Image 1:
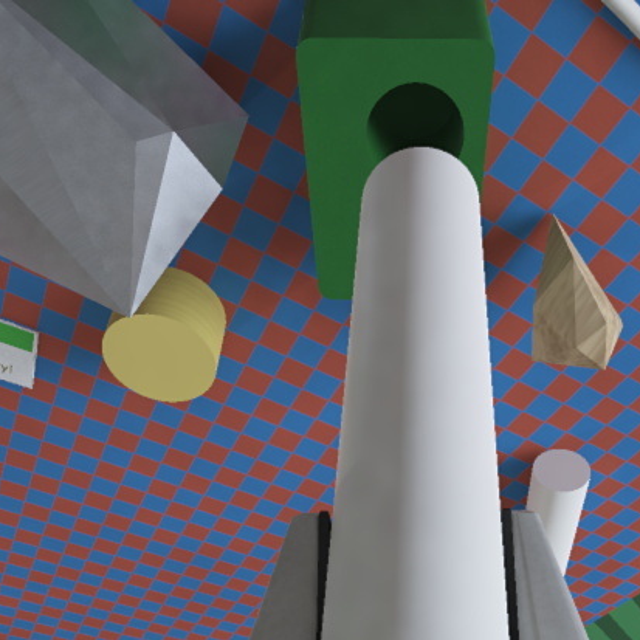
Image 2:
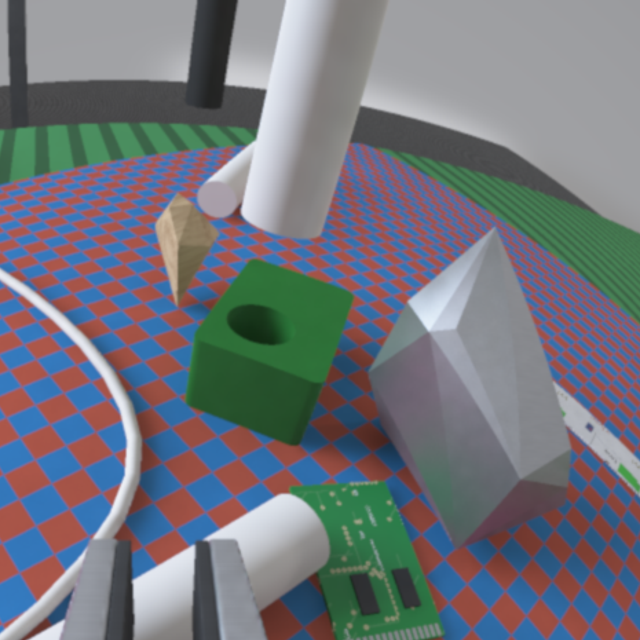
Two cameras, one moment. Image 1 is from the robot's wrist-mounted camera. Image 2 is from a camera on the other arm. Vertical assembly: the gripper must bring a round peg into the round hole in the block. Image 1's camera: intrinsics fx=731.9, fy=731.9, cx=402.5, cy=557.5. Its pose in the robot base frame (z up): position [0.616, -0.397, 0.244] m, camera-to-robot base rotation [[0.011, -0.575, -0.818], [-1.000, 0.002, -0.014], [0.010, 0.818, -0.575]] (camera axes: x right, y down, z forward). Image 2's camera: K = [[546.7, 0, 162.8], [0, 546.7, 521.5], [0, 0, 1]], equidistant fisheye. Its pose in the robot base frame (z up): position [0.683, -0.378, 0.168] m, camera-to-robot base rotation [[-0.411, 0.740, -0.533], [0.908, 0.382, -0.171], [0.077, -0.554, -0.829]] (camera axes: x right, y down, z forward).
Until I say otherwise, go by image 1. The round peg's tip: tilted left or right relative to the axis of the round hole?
right
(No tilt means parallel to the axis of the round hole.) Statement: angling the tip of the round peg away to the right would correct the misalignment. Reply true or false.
false
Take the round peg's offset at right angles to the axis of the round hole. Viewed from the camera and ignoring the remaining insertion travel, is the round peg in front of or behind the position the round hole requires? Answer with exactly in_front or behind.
in_front
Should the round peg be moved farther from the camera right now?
Yes
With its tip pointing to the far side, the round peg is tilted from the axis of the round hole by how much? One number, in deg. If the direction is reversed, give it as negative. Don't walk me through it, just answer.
-1
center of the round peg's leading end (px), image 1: x=420, y=206
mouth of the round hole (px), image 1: x=414, y=136
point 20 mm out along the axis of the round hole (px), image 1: x=416, y=182
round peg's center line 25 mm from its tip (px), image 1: x=419, y=288
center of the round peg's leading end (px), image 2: x=281, y=219
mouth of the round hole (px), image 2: x=261, y=323
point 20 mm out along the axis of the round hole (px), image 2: x=273, y=271
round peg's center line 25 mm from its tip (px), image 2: x=303, y=137
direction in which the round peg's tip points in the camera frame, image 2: [-0.11, 0.56, 0.82]
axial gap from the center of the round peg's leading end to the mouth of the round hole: 39.9 mm
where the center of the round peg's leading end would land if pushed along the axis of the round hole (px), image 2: x=255, y=332
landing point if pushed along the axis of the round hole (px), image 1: x=416, y=109
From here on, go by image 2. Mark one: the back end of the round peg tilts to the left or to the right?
right
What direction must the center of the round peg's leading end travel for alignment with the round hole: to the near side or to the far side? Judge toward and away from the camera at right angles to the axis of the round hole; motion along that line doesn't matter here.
far side
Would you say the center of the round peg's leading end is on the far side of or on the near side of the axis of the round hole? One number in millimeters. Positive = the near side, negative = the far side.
5.7
